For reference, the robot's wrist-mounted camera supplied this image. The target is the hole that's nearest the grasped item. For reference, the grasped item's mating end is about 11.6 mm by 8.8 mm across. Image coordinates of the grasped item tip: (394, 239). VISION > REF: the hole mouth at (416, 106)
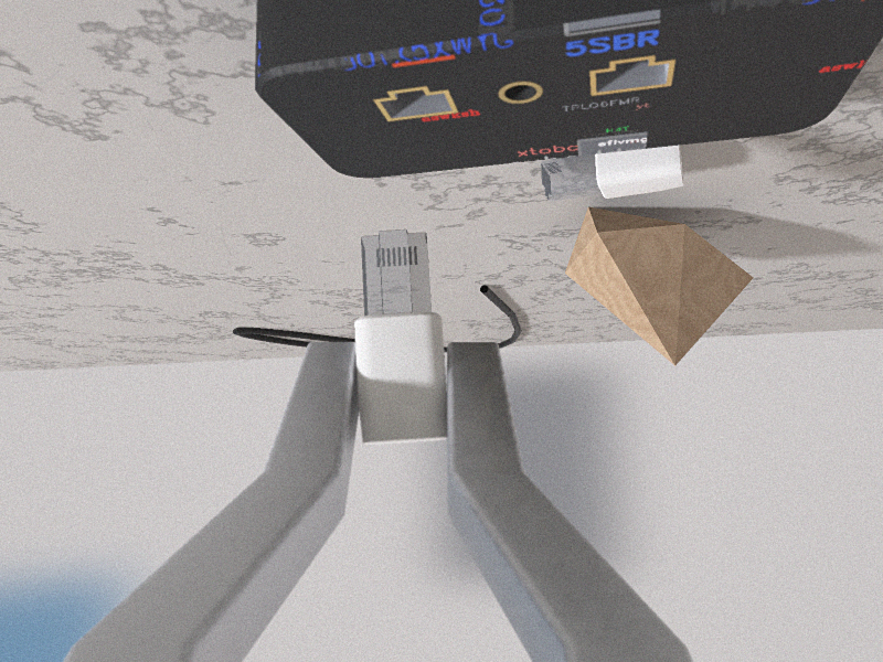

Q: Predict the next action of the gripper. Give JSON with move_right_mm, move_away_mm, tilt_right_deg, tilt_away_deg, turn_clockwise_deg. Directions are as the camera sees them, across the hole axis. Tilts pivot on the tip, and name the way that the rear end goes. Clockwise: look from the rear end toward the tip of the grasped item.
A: {"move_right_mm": 4.2, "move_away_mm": -1.4, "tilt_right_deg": -3, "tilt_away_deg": 2, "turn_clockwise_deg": -13}
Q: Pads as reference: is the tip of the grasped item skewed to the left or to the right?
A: Left
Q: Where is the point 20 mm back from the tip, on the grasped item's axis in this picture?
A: (400, 348)
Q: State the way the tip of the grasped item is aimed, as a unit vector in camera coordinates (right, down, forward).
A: [-0.07, -0.98, 0.19]
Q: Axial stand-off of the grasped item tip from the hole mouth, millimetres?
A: 25 mm
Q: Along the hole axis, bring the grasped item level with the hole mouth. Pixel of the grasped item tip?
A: (393, 109)
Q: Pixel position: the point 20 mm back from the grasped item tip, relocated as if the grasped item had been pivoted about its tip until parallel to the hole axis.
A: (395, 349)
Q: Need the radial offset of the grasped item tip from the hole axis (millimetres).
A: 4
